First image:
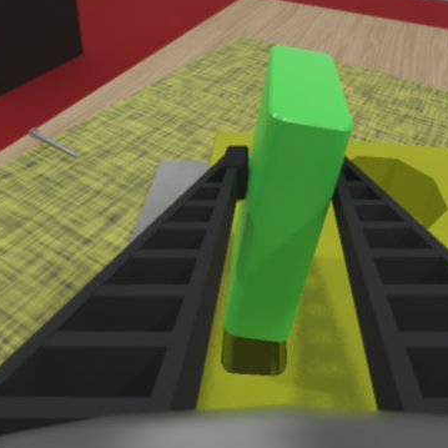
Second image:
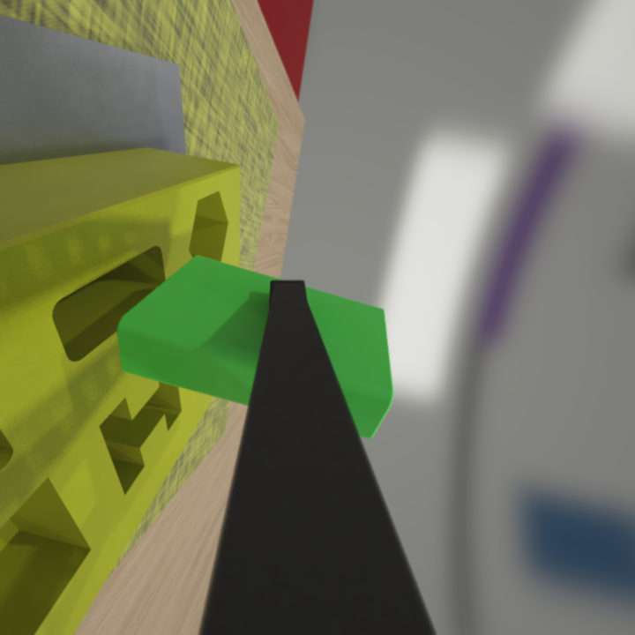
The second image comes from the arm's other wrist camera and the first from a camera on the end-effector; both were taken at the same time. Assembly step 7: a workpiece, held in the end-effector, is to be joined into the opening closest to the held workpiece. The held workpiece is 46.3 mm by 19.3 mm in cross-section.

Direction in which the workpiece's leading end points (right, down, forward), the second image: [-0.96, -0.27, -0.04]
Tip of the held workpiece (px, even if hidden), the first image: (259, 273)
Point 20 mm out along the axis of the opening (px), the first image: (260, 261)
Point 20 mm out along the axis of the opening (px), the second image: (181, 309)
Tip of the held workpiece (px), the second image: (165, 305)
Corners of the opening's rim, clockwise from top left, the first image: (234, 246), (285, 250), (287, 376), (219, 372)
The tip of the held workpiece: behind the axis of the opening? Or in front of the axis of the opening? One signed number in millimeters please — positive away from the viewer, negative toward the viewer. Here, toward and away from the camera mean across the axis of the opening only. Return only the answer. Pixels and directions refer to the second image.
0
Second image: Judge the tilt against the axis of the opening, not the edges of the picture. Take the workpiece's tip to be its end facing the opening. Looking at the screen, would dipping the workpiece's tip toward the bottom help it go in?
Yes
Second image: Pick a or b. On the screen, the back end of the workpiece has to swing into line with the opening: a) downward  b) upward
b
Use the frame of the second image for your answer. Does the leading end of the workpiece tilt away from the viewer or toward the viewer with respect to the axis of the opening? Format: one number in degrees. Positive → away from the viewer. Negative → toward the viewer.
-6
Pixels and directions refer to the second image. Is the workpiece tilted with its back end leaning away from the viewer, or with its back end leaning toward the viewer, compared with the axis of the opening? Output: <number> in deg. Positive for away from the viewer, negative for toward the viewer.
6
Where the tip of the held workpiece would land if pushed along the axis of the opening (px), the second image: (122, 296)
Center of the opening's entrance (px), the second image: (122, 296)
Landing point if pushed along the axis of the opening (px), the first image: (256, 302)
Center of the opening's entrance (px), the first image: (256, 303)
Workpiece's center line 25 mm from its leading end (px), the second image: (241, 327)
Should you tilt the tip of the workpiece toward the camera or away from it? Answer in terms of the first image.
away
